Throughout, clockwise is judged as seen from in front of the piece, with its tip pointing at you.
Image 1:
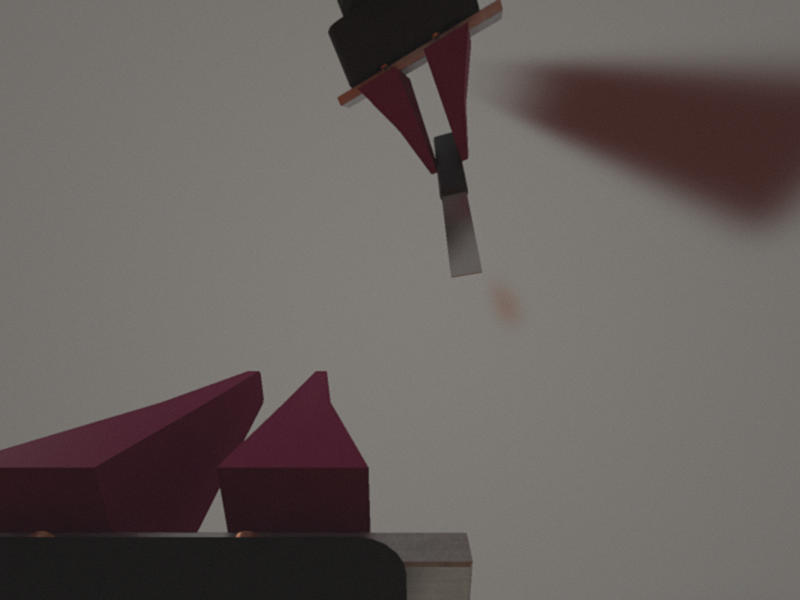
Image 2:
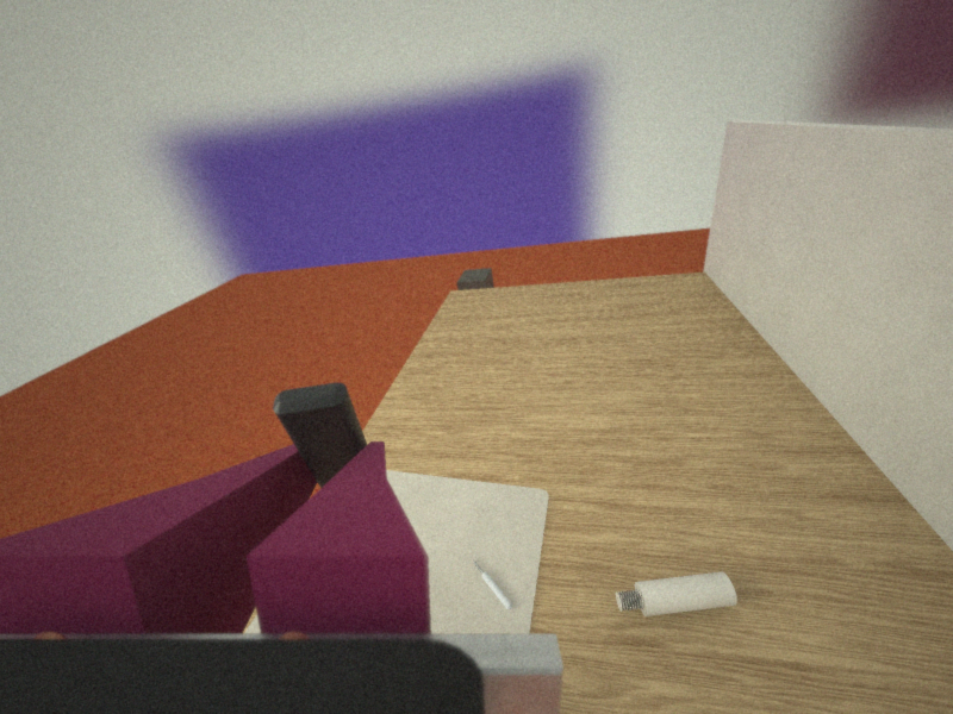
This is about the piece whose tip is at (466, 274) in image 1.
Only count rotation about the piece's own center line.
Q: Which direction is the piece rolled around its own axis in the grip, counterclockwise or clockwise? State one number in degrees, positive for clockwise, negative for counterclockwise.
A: 12
